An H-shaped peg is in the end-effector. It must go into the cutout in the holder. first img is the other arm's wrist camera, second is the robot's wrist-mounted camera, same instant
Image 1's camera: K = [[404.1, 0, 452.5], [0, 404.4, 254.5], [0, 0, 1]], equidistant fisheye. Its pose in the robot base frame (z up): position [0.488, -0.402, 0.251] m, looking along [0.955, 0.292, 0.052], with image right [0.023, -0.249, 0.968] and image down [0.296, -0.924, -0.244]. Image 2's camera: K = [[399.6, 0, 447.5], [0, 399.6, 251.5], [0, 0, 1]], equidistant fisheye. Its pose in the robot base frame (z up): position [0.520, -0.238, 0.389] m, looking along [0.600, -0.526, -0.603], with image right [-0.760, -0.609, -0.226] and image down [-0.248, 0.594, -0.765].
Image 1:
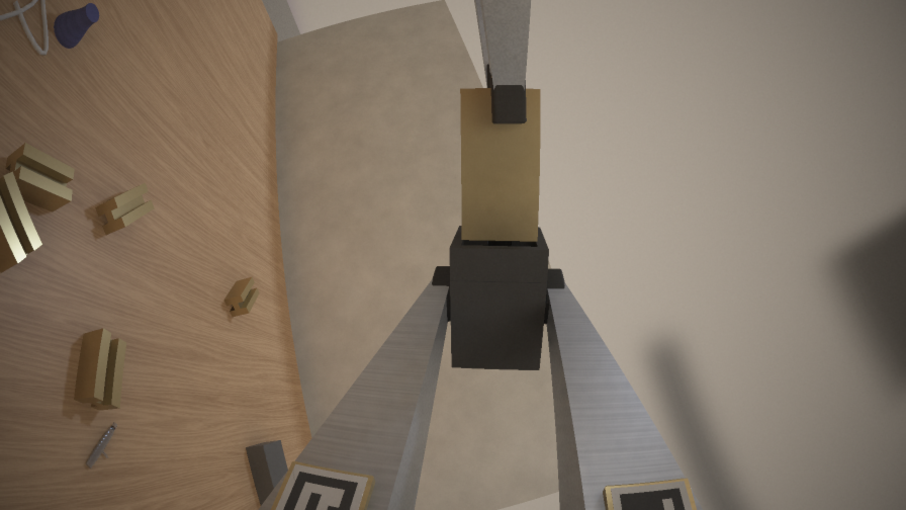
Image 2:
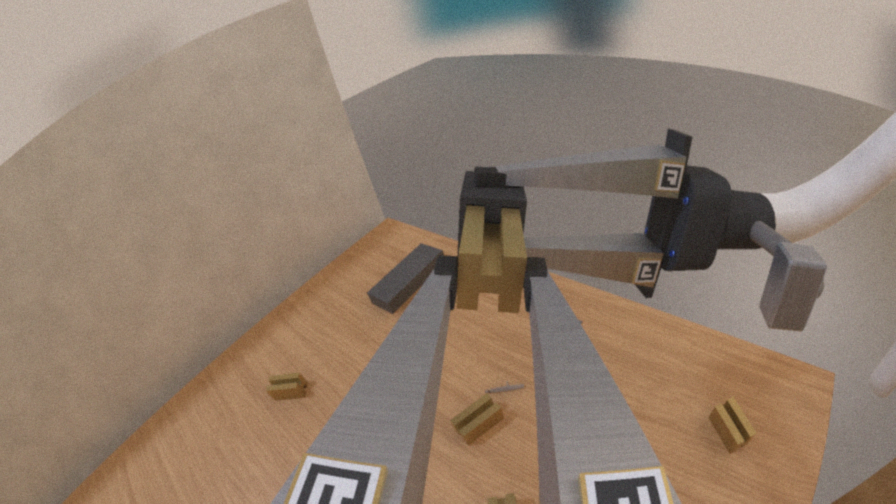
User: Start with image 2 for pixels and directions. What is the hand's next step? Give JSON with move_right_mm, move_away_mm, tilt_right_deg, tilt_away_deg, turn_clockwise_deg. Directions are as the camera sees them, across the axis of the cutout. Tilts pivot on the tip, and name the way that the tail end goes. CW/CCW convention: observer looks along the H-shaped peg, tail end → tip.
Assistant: {"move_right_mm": 0.0, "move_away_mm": 0.1, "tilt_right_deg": 0, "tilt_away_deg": 0, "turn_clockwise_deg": 0}

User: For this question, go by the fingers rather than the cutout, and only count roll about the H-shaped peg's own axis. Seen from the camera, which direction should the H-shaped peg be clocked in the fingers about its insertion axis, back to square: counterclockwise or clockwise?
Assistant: counterclockwise

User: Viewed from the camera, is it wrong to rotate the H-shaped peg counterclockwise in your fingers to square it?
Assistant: No
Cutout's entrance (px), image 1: [499, 236]
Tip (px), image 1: [499, 231]
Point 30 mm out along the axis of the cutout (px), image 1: [500, 150]
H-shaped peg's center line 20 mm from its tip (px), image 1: [500, 174]
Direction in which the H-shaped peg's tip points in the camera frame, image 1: [0.01, 0.95, 0.30]
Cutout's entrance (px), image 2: [491, 229]
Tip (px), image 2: [491, 231]
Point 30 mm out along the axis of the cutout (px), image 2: [490, 259]
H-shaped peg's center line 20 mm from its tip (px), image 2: [490, 249]
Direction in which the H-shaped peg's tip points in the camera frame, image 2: [0.10, -0.46, 0.88]
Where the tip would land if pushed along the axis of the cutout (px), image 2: [491, 229]
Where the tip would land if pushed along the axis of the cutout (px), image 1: [499, 236]
